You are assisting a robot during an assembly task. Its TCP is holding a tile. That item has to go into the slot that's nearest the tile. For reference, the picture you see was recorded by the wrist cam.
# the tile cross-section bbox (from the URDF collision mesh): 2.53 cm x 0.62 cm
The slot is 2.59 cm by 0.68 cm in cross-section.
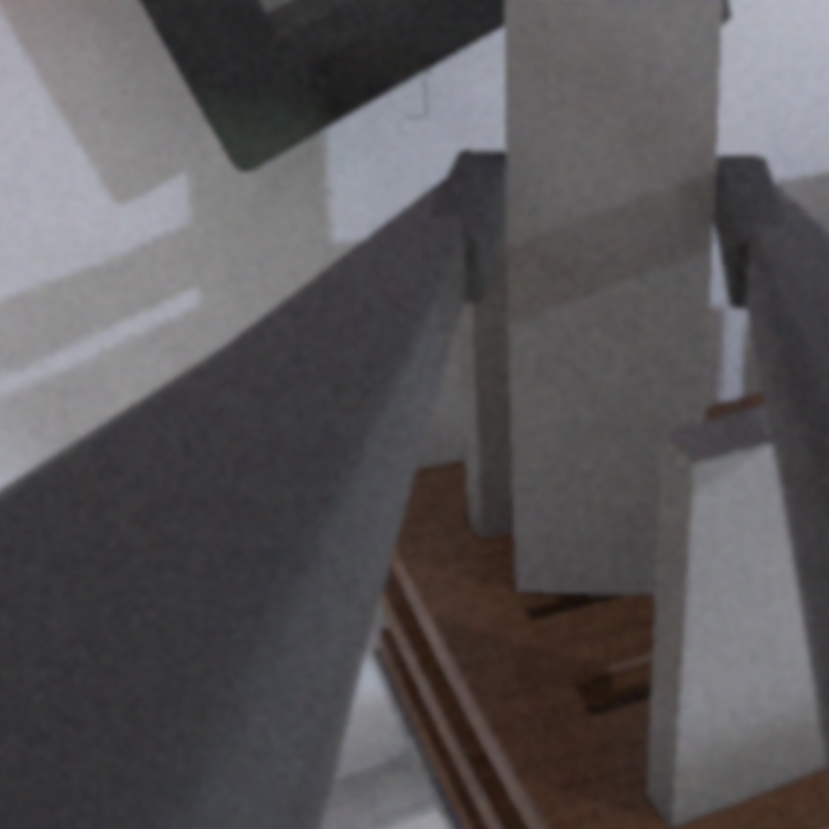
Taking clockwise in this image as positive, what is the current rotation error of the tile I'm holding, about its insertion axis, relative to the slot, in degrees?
+26°

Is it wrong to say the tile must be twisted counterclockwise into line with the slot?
No
